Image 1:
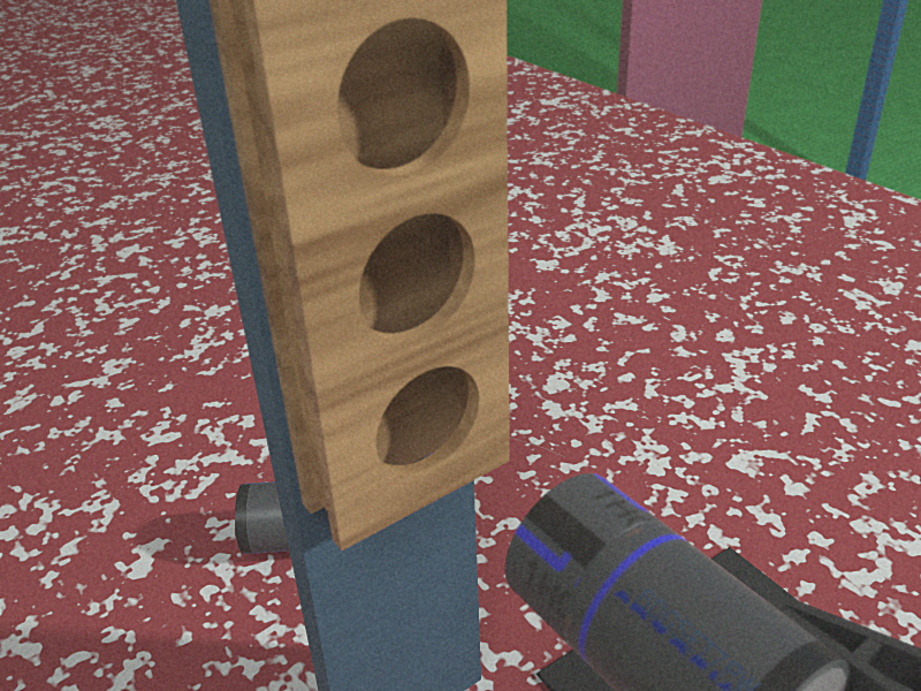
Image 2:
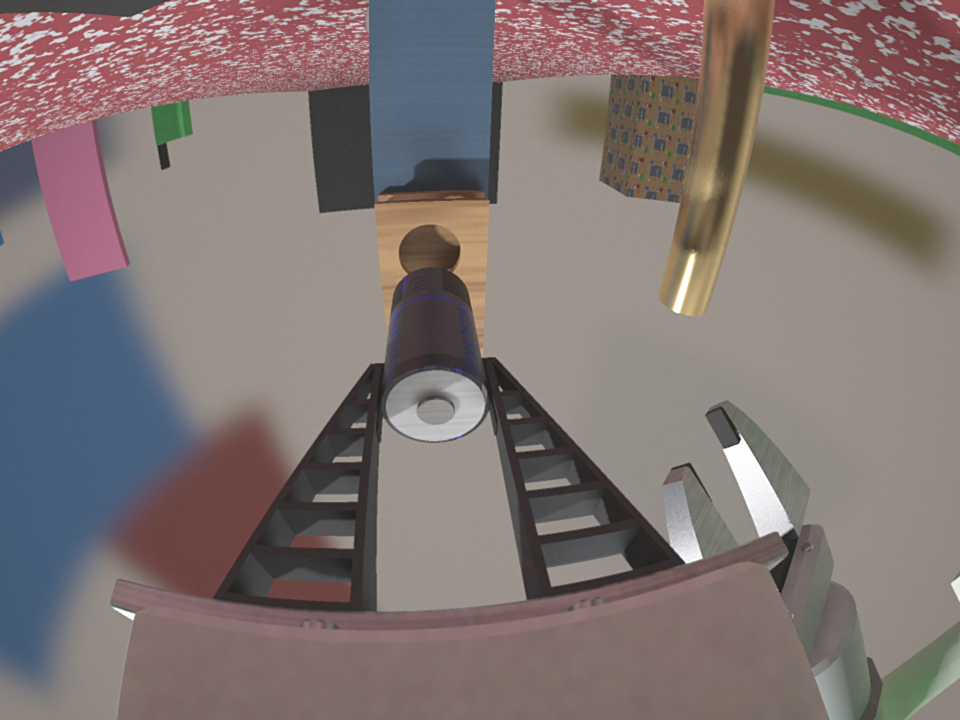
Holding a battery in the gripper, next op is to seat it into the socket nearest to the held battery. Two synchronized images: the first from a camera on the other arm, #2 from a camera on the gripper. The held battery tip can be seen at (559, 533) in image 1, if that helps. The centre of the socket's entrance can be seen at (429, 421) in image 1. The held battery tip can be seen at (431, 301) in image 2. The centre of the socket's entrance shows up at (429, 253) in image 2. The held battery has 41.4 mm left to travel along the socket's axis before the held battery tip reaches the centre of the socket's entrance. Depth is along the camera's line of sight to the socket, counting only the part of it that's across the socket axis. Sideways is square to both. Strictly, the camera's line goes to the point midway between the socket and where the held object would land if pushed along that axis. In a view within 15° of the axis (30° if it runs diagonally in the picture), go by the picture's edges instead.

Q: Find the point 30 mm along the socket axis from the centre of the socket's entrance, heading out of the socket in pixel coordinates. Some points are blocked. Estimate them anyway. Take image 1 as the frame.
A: (518, 500)
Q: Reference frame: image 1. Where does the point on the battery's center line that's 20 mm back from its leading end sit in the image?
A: (640, 603)
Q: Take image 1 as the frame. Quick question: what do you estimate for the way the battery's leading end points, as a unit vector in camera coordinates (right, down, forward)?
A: [-0.59, -0.42, 0.69]
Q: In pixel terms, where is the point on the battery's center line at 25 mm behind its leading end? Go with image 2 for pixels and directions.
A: (432, 345)
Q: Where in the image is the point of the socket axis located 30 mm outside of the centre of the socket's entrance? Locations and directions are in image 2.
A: (431, 285)
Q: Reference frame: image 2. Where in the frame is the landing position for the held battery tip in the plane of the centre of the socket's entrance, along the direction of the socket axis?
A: (429, 254)
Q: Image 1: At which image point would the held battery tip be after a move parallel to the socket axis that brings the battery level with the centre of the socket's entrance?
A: (430, 420)
